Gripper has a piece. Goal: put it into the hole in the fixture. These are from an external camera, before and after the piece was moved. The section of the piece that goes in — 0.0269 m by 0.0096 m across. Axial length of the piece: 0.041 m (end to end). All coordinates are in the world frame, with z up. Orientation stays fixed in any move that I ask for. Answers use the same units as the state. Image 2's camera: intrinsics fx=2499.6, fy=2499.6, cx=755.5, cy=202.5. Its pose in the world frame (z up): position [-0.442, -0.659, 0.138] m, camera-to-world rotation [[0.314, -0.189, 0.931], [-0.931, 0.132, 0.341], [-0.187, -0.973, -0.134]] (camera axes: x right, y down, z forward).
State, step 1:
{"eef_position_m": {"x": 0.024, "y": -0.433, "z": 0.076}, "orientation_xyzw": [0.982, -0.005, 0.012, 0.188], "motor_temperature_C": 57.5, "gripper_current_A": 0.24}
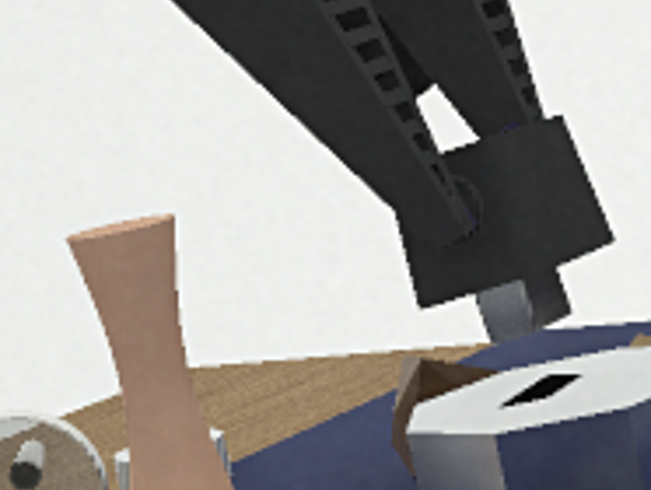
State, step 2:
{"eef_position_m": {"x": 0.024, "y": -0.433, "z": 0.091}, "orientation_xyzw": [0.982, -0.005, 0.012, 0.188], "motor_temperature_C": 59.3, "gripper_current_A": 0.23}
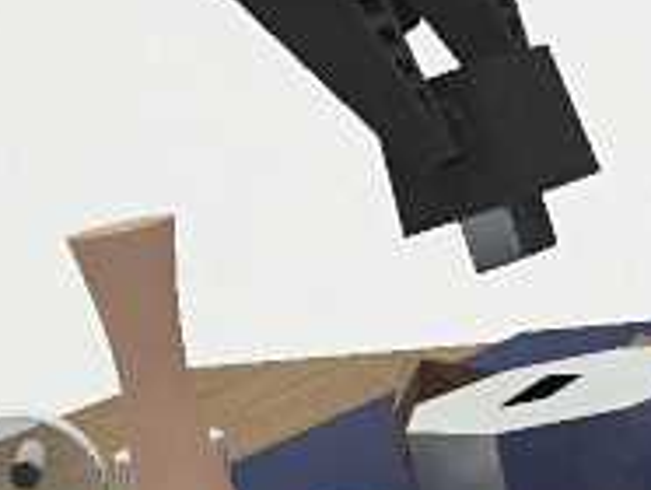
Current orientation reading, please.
[0.982, -0.005, 0.012, 0.188]
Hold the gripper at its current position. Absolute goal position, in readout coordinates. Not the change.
{"x": 0.024, "y": -0.433, "z": 0.091}
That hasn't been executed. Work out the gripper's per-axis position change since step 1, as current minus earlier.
{"x": 0.000, "y": 0.000, "z": 0.015}
